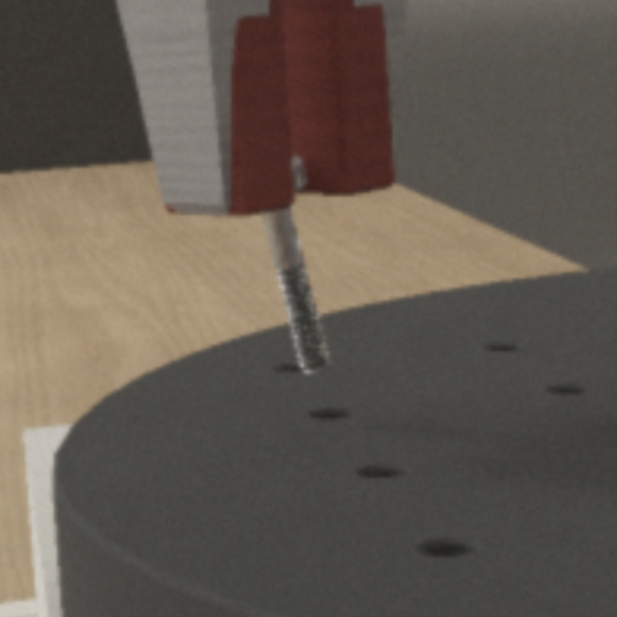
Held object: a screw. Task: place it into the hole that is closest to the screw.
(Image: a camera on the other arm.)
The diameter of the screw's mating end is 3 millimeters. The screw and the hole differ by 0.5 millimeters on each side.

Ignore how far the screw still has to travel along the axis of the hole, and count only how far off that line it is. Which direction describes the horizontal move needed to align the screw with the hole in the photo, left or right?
Right
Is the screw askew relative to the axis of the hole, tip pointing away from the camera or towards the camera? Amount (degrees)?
Away, 8.1°
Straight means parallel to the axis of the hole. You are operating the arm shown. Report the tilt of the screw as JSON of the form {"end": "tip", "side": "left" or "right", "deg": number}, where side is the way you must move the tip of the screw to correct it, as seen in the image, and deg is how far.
{"end": "tip", "side": "left", "deg": 10.1}
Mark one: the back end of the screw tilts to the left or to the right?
left
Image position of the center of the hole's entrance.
(333, 413)
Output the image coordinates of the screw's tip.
(316, 367)
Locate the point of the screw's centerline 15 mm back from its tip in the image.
(278, 220)
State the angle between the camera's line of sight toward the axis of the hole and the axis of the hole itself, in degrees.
77.4°
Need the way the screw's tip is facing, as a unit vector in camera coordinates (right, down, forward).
[0.24, 0.95, 0.18]
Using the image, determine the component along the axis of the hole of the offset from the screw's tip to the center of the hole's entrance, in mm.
5.3 mm
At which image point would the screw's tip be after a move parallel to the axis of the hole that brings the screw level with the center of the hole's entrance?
(320, 422)
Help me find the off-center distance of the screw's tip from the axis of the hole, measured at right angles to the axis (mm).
3.7 mm
